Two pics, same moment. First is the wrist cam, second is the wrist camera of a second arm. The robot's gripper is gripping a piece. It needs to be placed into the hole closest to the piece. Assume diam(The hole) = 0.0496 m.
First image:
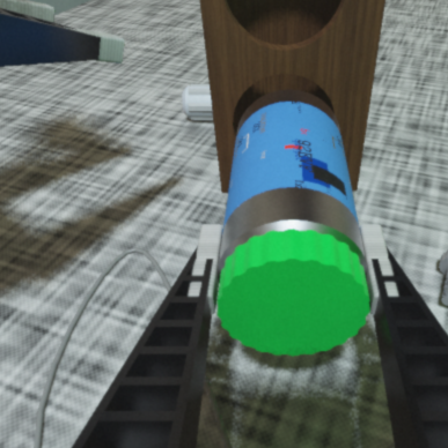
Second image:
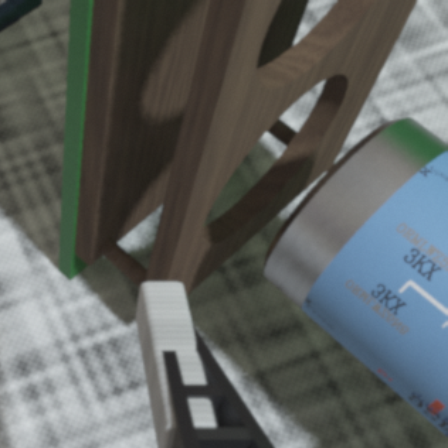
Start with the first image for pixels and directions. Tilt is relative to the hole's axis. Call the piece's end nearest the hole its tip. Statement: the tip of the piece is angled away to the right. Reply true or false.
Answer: true
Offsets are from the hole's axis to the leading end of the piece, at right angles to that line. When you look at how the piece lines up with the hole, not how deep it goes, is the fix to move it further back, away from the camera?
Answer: Yes
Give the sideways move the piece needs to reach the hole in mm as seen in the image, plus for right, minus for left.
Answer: -1.5 mm
